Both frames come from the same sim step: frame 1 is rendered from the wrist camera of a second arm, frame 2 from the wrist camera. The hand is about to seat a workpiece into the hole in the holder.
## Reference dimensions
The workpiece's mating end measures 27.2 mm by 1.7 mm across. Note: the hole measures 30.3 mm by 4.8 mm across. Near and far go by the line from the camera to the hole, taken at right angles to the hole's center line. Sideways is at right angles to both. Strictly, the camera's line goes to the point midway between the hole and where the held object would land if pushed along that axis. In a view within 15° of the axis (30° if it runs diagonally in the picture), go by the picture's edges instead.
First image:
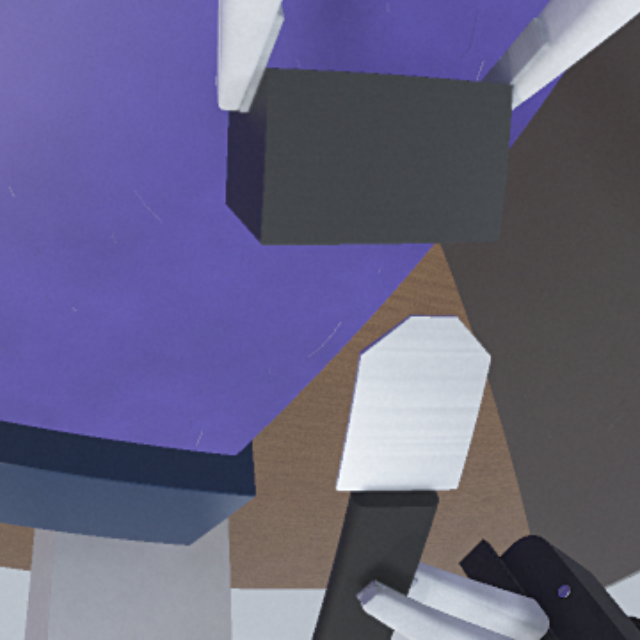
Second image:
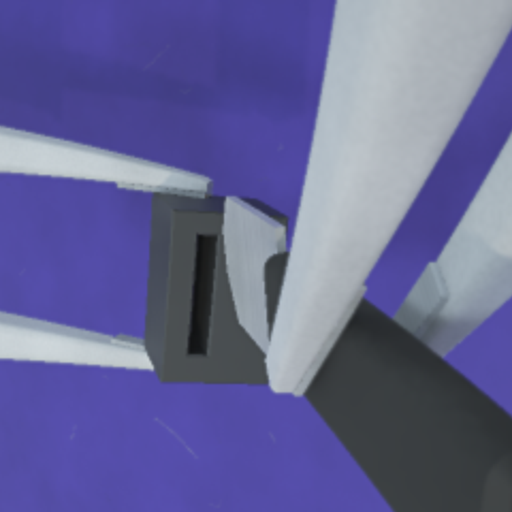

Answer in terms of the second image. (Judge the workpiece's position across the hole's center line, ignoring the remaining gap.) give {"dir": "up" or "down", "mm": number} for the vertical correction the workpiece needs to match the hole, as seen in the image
{"dir": "down", "mm": 15.3}
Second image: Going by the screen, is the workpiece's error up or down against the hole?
The error is up on the screen.
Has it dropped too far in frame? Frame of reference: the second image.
No
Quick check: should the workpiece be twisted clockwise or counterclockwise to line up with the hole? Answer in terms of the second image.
clockwise
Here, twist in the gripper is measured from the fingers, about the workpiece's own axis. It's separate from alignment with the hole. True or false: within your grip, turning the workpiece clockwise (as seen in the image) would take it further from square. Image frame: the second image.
False
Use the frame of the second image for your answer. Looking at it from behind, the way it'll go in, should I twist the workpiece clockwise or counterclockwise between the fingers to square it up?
clockwise
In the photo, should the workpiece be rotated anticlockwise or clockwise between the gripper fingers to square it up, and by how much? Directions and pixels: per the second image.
It should be rotated 11° clockwise between the fingers.
